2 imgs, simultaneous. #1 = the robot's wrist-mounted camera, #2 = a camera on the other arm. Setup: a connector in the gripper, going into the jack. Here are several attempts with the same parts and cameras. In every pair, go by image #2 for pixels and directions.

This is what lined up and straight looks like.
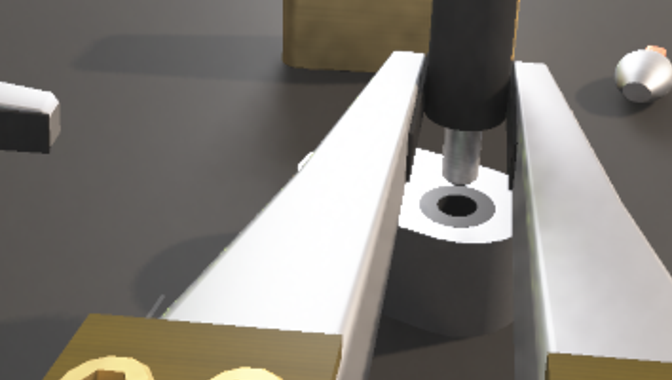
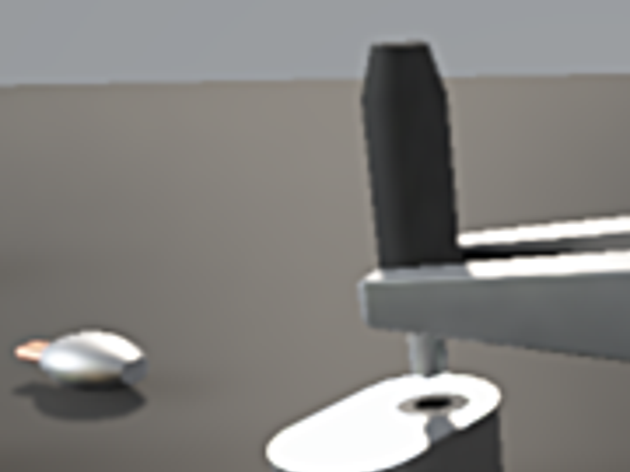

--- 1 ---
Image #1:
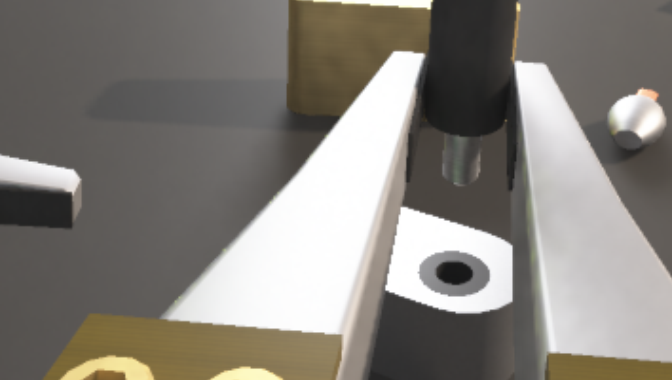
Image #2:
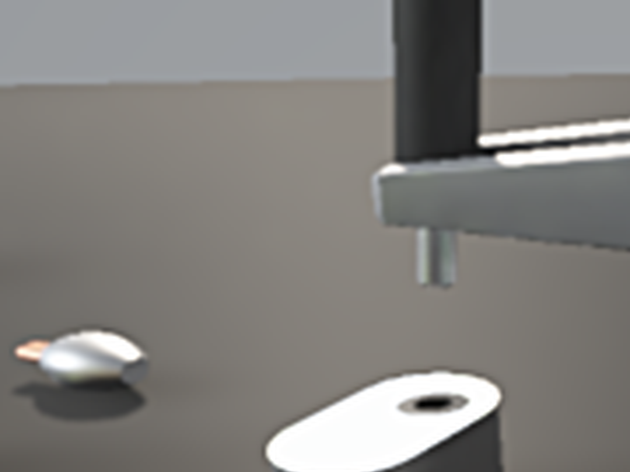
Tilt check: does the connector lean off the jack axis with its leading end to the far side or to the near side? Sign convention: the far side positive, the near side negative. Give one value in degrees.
+1.9
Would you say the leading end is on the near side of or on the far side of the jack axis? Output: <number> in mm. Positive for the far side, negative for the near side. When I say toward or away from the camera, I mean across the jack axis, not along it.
-1.1

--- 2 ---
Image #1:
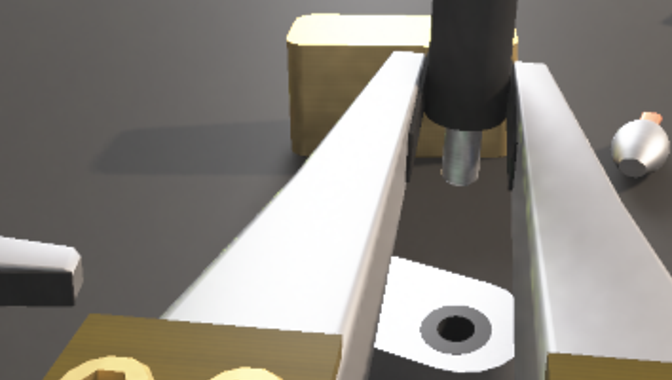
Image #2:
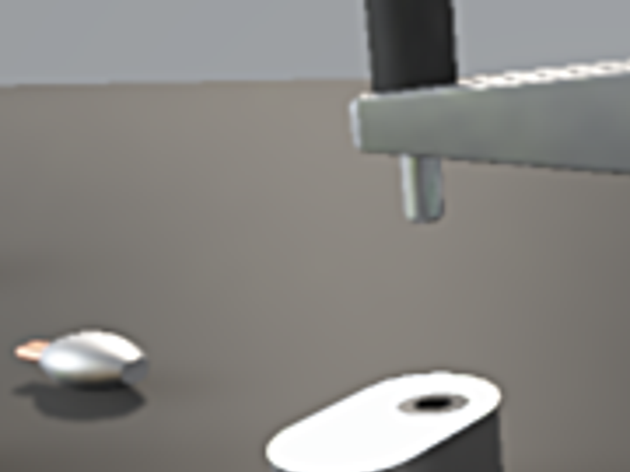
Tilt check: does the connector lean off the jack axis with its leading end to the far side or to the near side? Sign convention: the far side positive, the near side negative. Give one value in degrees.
-3.0
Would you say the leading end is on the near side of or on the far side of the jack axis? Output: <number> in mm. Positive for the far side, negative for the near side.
-0.4

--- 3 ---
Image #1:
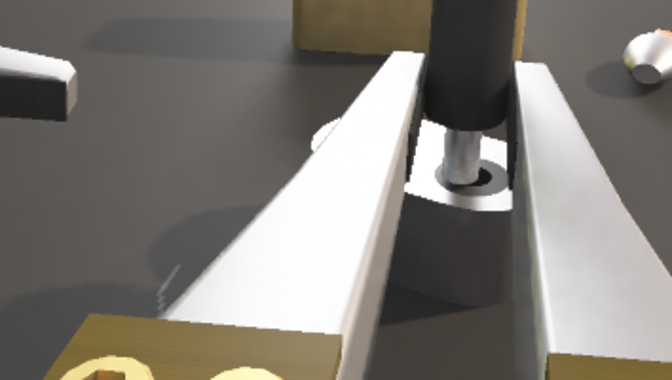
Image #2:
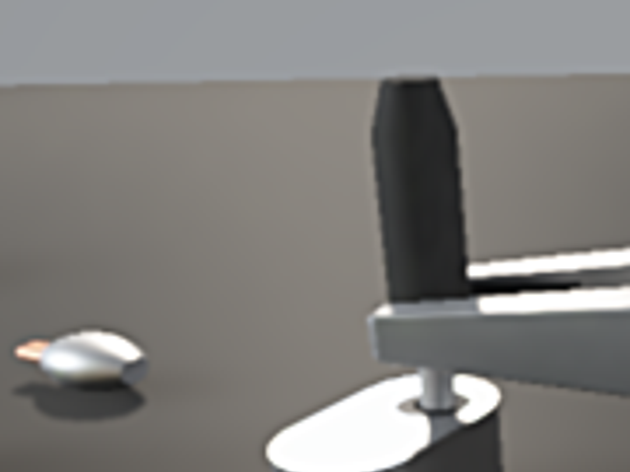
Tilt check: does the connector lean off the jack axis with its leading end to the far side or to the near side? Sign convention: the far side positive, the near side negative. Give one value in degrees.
0.0
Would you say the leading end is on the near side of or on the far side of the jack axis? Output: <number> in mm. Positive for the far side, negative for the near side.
-2.3

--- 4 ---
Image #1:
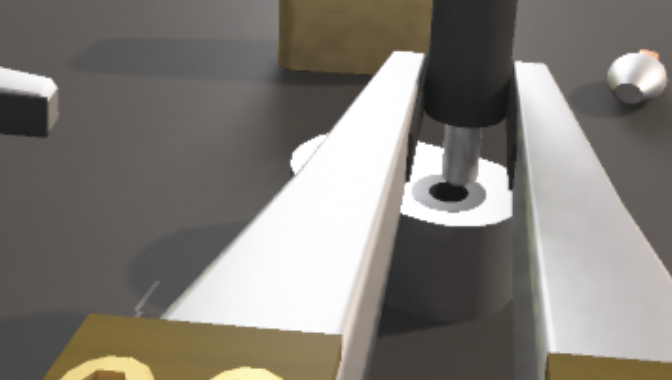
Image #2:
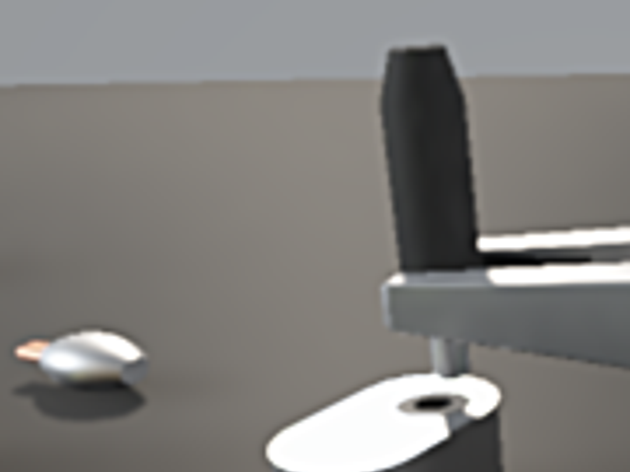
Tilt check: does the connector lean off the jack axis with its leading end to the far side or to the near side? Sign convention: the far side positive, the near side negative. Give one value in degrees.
-0.6
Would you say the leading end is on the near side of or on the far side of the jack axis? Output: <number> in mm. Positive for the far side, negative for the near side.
+0.4

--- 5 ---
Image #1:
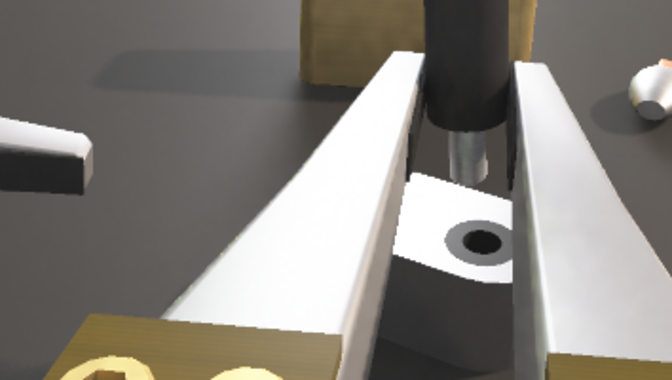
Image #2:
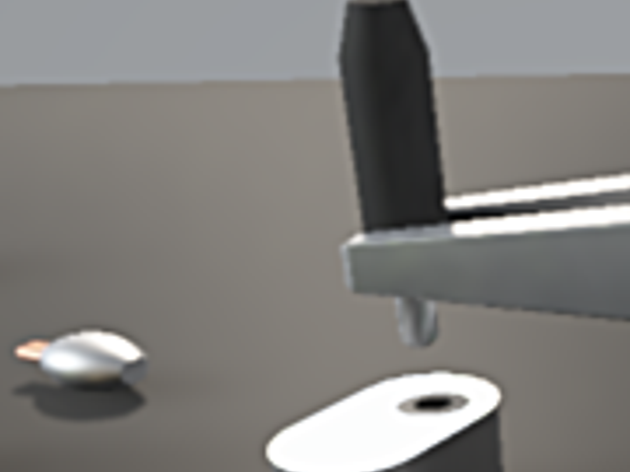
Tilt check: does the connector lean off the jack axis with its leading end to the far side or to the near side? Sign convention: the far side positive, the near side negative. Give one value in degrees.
+4.8
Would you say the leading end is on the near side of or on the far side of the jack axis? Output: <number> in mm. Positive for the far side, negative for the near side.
-2.8
